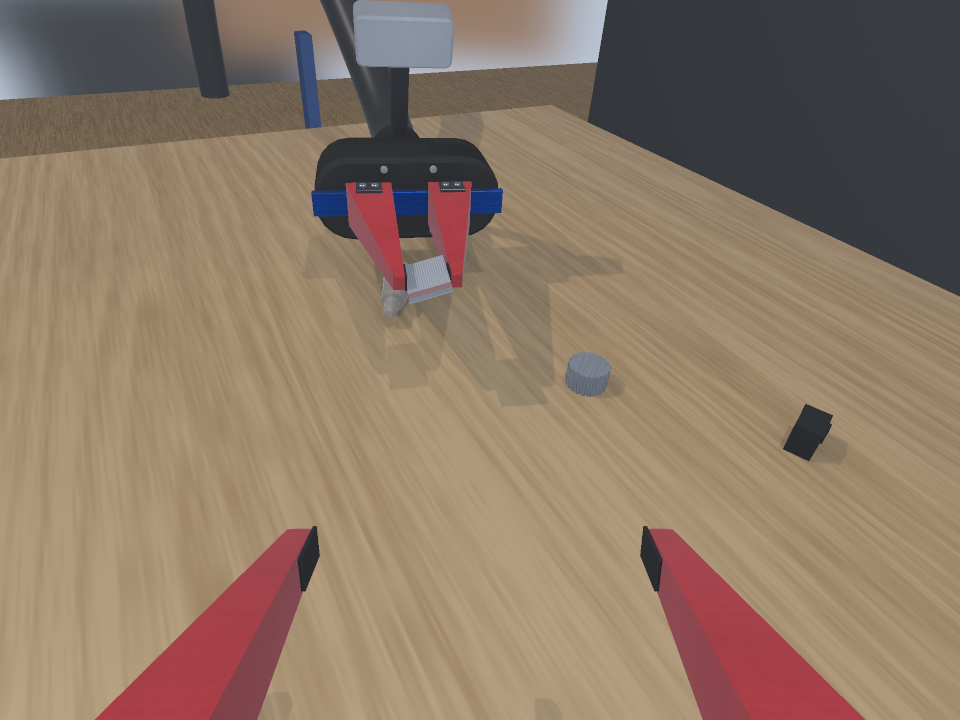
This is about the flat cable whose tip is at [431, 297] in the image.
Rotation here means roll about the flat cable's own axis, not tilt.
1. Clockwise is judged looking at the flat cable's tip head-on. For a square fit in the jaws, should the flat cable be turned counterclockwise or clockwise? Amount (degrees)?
Clockwise, 15°

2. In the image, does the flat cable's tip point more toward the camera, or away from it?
Toward

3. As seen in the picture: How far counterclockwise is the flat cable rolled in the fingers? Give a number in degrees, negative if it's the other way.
+15
